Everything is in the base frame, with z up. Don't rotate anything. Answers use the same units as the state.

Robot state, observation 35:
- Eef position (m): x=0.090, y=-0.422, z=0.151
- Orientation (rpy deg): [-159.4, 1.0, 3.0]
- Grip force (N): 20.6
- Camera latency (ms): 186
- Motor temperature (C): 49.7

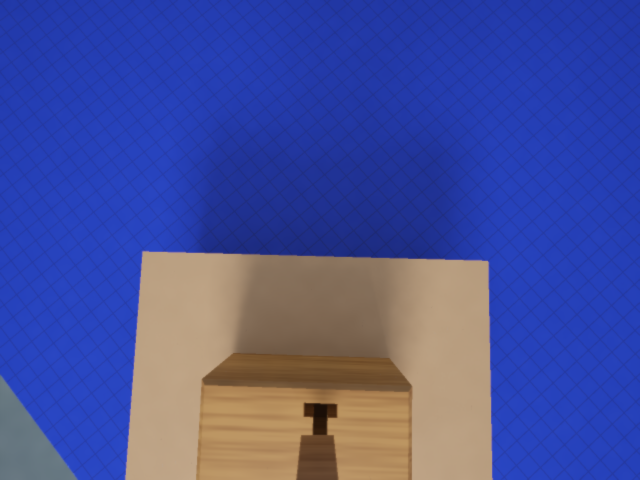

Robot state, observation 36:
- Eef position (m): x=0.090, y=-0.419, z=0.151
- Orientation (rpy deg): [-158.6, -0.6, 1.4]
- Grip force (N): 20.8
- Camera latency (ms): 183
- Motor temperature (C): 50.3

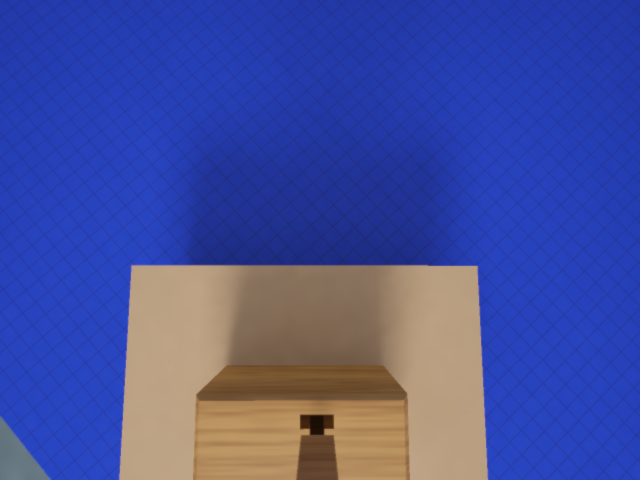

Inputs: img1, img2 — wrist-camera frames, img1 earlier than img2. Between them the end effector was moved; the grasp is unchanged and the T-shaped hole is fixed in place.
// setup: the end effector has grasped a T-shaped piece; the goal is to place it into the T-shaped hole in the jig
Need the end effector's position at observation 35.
x=0.090, y=-0.422, z=0.151

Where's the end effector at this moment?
x=0.090, y=-0.419, z=0.151
